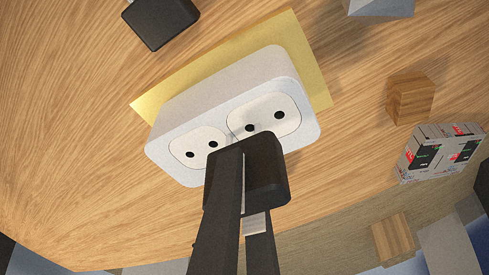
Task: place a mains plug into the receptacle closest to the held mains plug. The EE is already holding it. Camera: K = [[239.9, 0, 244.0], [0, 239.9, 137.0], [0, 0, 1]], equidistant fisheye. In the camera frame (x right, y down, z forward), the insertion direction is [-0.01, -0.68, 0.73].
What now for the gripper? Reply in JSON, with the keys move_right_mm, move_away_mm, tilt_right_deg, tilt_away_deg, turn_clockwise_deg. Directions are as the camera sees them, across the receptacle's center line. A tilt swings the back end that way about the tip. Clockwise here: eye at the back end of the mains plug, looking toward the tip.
{"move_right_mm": 12.7, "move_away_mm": -6.1, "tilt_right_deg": -1, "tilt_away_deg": 0, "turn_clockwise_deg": -1}
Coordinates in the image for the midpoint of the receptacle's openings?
[264, 121]
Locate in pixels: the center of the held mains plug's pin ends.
[243, 131]
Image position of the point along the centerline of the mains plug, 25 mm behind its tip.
[244, 163]
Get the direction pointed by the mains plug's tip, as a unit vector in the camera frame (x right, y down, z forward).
[-0.03, -0.68, 0.73]
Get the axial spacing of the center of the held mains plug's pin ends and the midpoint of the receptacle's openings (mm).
0
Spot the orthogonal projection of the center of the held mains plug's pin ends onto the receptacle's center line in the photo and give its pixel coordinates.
[264, 121]
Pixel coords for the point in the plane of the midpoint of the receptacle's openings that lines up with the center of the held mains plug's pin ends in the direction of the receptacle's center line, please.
[243, 131]
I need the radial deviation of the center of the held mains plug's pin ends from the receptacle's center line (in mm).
14
